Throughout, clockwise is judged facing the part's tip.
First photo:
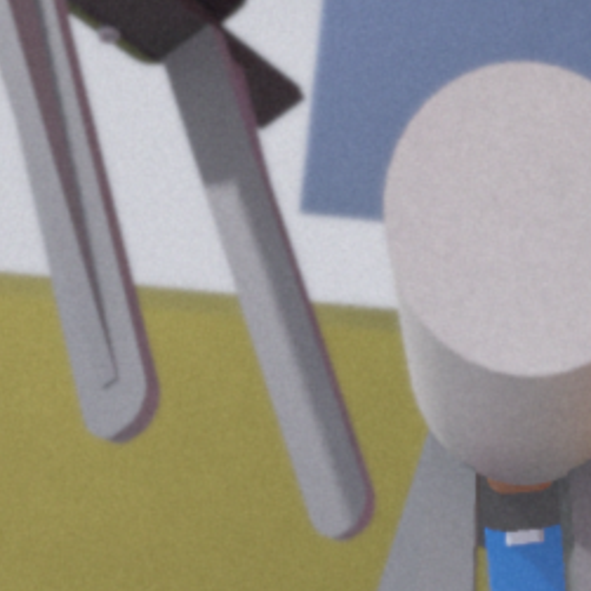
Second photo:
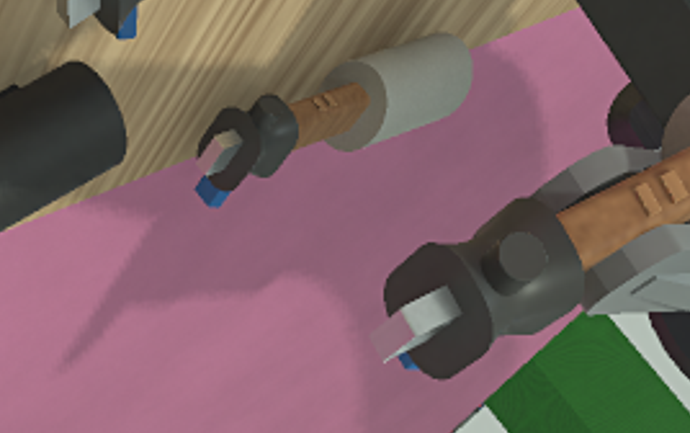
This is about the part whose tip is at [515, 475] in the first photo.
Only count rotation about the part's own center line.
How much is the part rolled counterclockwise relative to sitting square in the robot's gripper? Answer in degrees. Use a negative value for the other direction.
-5
